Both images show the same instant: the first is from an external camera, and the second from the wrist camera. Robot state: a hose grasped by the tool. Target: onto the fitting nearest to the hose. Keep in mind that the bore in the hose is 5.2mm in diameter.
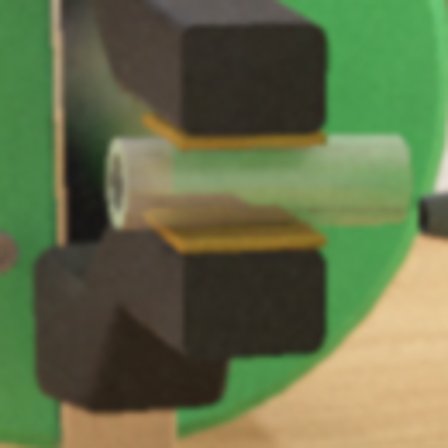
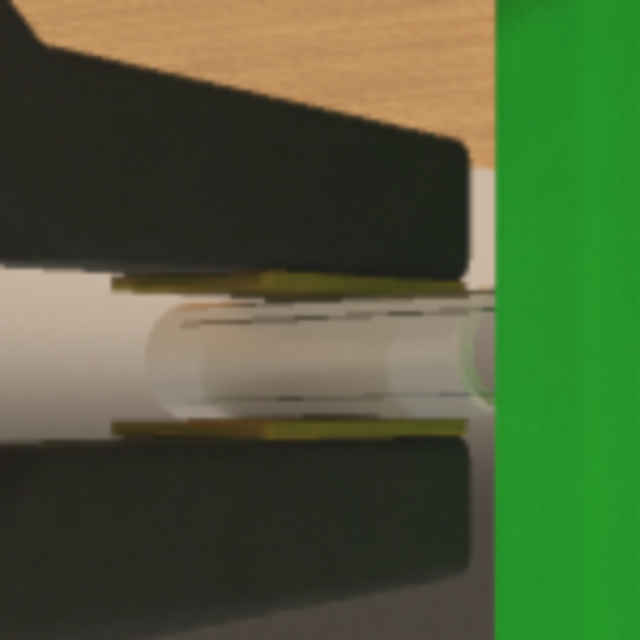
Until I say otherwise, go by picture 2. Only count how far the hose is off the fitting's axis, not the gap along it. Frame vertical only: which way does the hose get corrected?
Toward the top

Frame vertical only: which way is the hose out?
Toward the bottom
